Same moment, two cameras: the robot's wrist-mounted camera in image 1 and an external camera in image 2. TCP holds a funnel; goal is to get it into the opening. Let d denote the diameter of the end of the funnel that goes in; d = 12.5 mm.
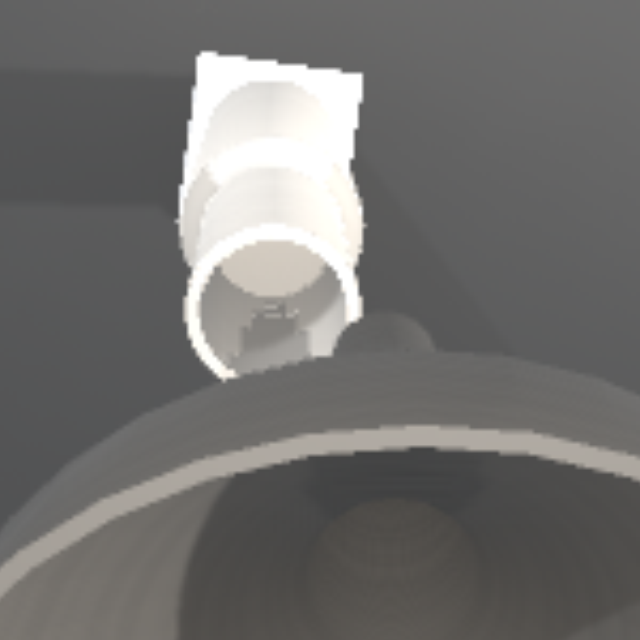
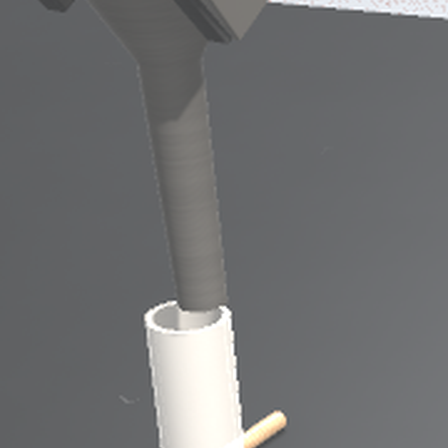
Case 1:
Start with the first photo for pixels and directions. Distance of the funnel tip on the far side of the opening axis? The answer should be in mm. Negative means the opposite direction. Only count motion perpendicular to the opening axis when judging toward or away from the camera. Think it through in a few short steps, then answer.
The first photo: tip at [383, 362], opening at [273, 311]
The second photo: tip at [202, 303], opening at [187, 315]
Let g be the gap along the axis, d the offset away from the first photo's camera, and s the offset to the right in the first photo
s ≈ 9.9 mm
In the first photo it looks 5.0 mm out along the axis: 0.26 g + 0.96 d - 0.13 s = 5.0
In the second photo it looks 2.3 mm out along the axis: 0.92 g - 0.27 d - 0.3 s = 2.3
Solving: g = 7.1 mm, d = 4.6 mm
So: 4.6
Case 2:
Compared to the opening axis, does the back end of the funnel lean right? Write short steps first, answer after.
Tip at [383, 362]
50 mm back along its center line: [393, 579]
If it were straight, that would be at [444, 587]
The difference has a component of 49.3 px left
At about 15.94 px/mm, that's 49.3 / 15.94 = 3.1 mm
Its back end leans asin(3.1 / 50) = 4° that way, so its tip points right
So: no
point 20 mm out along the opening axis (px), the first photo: [274, 371]
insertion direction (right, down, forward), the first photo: [0.00, -0.05, 1.00]
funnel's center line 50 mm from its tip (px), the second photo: [169, 58]
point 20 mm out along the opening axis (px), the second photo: [177, 225]
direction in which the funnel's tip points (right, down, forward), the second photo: [0.04, 0.89, 0.45]
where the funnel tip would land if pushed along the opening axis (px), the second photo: [206, 335]
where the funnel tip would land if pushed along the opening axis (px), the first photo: [378, 341]
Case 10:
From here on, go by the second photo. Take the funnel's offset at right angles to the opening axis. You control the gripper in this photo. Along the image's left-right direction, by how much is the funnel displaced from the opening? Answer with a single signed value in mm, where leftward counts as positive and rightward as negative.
-3.3 mm
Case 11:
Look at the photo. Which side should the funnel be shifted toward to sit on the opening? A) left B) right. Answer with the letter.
A
